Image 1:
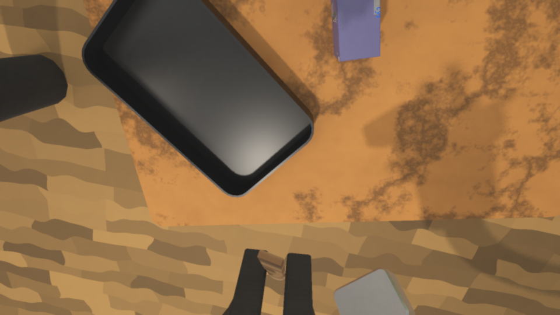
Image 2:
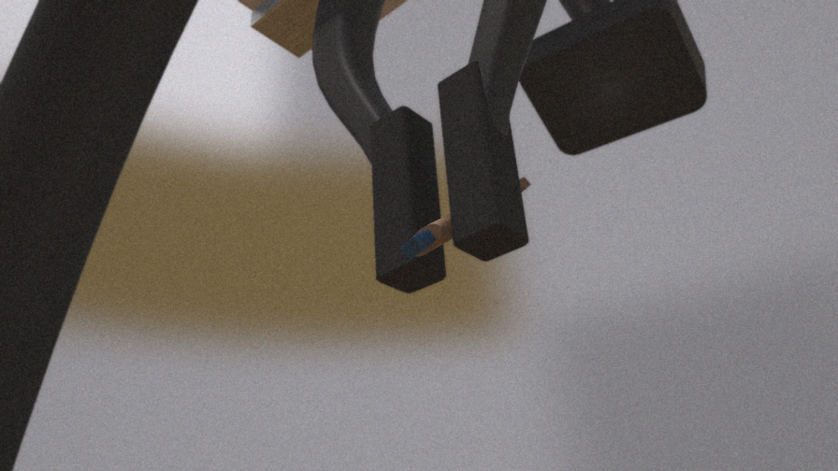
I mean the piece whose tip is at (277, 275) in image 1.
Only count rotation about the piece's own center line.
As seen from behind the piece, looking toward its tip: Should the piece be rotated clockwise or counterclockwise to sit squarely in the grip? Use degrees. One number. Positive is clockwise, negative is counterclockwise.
-15

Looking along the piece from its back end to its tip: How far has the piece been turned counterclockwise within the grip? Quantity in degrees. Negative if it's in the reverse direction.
-15

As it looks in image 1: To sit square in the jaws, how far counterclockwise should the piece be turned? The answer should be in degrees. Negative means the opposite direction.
15

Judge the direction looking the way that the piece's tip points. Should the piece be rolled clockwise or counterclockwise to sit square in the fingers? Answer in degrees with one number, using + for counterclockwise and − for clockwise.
15
